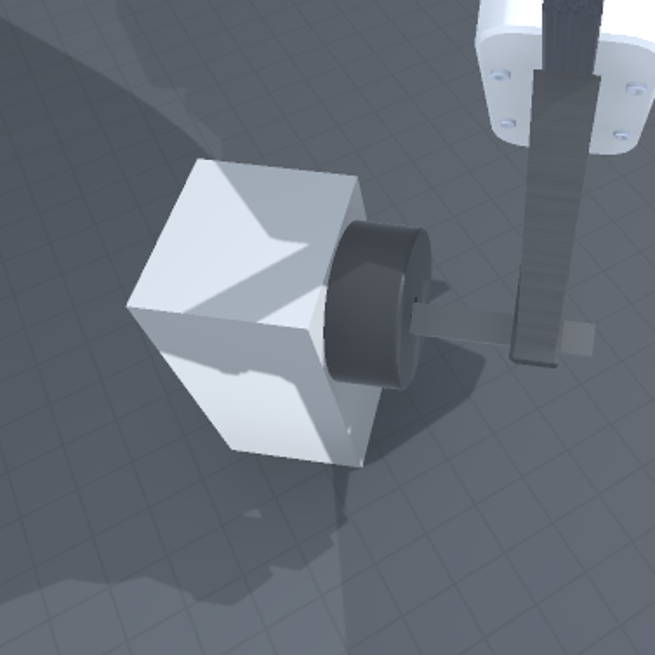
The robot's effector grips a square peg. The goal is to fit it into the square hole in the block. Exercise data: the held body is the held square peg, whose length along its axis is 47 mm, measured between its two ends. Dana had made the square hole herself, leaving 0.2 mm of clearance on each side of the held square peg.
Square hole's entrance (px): [414, 315]
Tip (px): [413, 318]
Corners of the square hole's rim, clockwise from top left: [416, 293], [418, 310], [412, 336], [409, 320]
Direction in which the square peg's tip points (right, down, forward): [-0.99, -0.12, 0.08]
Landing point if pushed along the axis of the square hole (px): [410, 318]
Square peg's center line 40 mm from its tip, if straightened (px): [567, 337]
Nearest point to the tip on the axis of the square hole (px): [418, 315]
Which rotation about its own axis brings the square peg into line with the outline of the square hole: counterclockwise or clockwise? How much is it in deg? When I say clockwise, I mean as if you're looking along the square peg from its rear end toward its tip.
Clockwise, 27 degrees
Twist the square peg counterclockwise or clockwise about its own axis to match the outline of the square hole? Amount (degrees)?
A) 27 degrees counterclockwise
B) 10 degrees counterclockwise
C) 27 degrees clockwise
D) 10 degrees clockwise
C
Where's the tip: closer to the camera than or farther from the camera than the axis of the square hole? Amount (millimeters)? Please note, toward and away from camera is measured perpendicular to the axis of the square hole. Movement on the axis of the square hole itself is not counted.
Unclear from this view: probably between 12 mm closer and 1 mm closer. A closer look or another angle would help.
